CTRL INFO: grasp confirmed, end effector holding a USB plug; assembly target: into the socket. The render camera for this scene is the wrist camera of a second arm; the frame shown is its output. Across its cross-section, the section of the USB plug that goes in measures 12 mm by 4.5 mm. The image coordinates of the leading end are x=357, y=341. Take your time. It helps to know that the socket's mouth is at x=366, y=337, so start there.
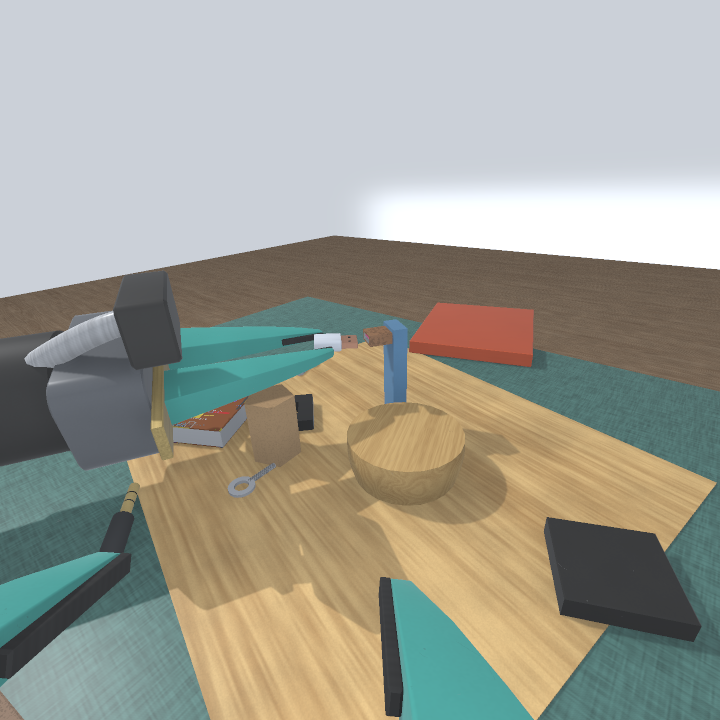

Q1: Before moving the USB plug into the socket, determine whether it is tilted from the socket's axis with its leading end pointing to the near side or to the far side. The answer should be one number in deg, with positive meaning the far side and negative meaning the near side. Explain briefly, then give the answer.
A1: If it were straight, the USB plug would be seen about 76° from end-on
It's seen about 85° from end-on
Its tail end leans 85 - 76 = 9° to the far side, so its leading end points to the near side
=> -9
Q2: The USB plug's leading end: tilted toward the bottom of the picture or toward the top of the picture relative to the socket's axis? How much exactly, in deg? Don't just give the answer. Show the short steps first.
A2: Leading end at x=357, y=341
30 mm back along its center line: x=316, y=343
If it were straight, that would be at x=317, y=347
The difference has a component of 4.4 px toward the top of the picture
At about 1.38 px/mm, that's 4.4 / 1.38 = 3.2 mm
Its tail end leans asin(3.2 / 30) = 6° that way, so its leading end points toward the bottom of the picture
=> 6 deg down
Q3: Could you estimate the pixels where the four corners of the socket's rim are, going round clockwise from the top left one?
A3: x=363, y=331, x=368, y=337, x=369, y=344, x=364, y=338
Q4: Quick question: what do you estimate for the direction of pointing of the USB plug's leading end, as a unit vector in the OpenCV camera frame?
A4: [0.99, -0.04, 0.09]
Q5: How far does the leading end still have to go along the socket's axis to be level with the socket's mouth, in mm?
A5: 6.2 mm
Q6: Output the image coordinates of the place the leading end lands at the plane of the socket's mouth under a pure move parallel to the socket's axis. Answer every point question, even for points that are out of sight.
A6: x=365, y=340
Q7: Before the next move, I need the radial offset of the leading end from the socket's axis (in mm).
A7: 4.7
